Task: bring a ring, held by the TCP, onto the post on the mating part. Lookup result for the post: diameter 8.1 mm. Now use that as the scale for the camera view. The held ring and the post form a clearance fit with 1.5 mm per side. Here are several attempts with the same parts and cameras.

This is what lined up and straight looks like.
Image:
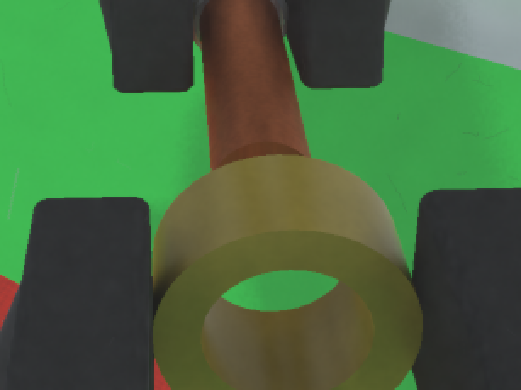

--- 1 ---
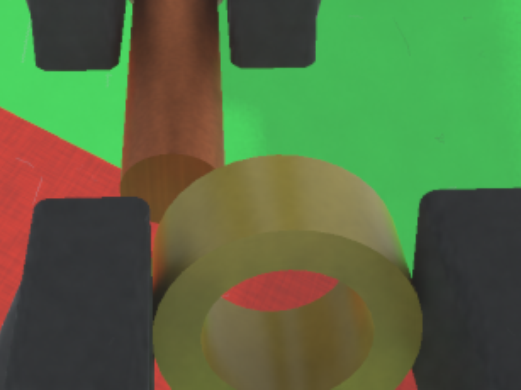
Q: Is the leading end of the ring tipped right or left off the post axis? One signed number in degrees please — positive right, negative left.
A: -2

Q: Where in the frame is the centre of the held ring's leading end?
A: x=274, y=252

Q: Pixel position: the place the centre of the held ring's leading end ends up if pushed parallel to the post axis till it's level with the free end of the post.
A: x=269, y=192
